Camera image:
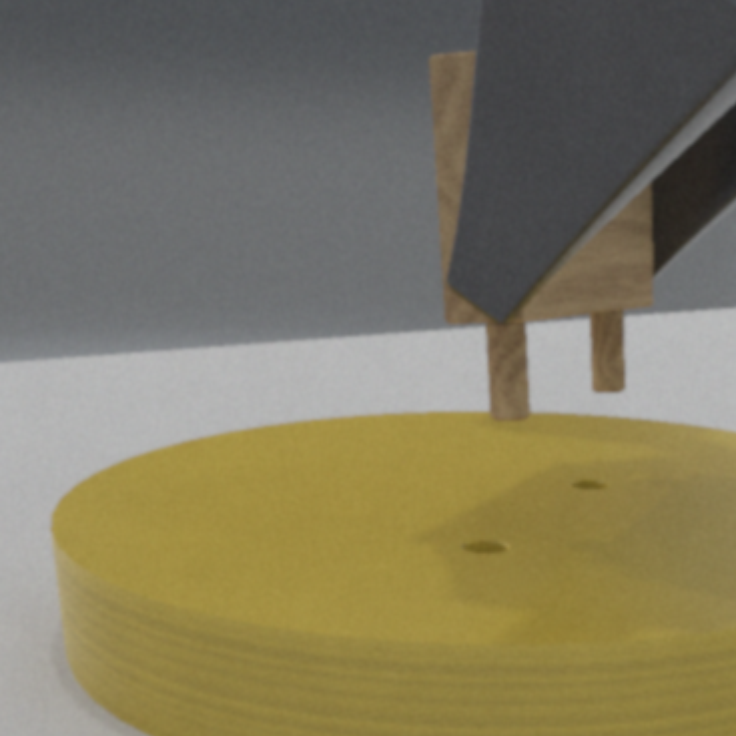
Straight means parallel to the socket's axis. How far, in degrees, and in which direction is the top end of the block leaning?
3° to the left
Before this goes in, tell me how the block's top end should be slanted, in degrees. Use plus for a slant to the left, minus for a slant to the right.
-3°
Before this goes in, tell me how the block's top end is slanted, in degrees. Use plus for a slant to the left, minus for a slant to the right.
+3°
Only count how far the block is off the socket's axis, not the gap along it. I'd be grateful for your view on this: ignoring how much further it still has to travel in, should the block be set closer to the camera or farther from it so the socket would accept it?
closer
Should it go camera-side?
Yes.
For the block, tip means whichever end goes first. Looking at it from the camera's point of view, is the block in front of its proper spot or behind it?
behind
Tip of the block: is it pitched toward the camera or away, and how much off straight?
Toward, 5°
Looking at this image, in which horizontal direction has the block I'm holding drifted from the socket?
To the right.
